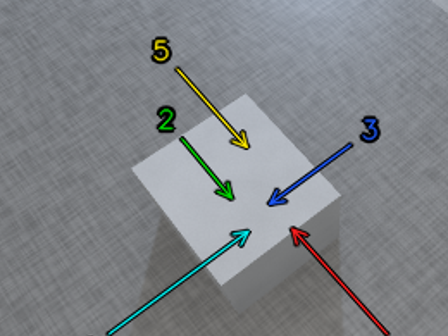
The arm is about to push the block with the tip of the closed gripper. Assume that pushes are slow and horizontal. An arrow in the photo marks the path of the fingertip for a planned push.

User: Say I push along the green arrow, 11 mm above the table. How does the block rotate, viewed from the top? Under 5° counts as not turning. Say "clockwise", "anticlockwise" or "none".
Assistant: none
